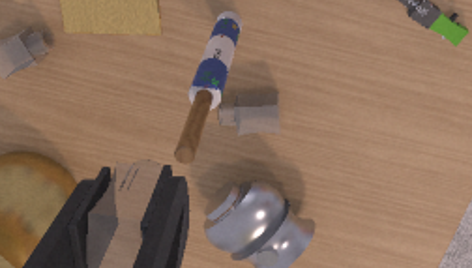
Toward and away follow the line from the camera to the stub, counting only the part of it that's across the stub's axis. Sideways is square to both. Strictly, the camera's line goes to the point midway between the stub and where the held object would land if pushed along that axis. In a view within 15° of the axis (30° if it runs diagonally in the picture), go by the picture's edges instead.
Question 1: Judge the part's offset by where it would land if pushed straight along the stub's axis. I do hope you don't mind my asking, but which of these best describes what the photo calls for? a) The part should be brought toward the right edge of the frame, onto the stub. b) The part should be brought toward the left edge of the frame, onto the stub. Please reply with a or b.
a
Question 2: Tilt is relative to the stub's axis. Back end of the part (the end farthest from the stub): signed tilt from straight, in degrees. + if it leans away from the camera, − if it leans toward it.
-7.9°
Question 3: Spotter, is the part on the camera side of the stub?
Yes
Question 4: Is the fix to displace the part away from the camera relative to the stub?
Yes
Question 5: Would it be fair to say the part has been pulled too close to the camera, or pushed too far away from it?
pulled
